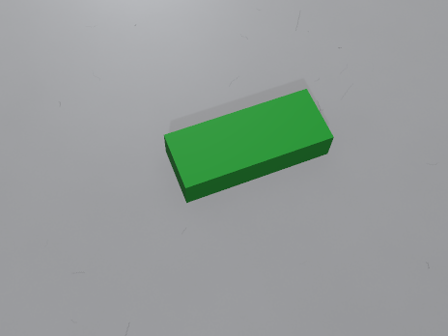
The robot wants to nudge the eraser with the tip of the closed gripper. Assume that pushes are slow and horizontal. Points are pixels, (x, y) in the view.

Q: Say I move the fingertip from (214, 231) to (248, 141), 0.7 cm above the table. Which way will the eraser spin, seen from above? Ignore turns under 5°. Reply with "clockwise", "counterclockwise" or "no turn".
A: clockwise
